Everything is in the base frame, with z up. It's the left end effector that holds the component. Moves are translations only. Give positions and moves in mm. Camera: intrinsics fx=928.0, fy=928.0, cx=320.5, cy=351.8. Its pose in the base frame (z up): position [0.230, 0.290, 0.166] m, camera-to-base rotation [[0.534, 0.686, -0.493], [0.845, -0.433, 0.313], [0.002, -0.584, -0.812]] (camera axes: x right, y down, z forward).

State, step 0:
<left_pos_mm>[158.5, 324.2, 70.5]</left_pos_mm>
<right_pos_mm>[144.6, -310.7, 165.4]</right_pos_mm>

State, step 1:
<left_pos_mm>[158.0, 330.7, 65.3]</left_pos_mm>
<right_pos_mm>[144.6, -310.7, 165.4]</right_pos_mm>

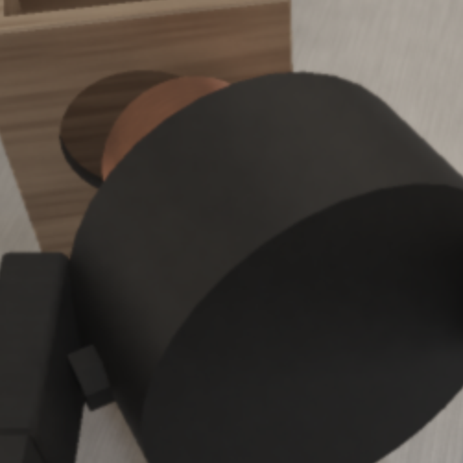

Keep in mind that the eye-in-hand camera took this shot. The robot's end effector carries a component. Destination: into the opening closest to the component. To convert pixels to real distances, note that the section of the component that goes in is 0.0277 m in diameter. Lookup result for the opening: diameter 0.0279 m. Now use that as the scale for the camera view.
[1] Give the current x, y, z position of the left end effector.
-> [158.0, 330.7, 65.3]
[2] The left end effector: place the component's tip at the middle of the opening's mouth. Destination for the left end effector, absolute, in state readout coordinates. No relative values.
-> [150.3, 327.7, 63.3]
